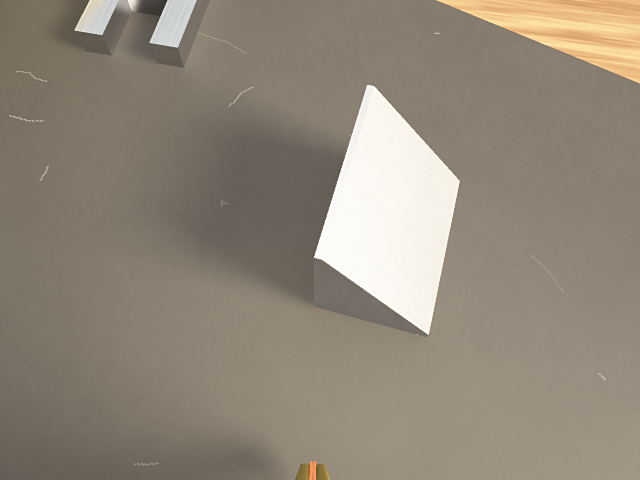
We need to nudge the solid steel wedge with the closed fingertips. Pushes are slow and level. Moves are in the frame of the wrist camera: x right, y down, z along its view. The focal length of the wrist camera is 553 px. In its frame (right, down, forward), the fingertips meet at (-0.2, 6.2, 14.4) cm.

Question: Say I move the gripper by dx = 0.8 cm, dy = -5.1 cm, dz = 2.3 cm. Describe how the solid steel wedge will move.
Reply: It slides, and turns clockwise by about 5° (seen from above).
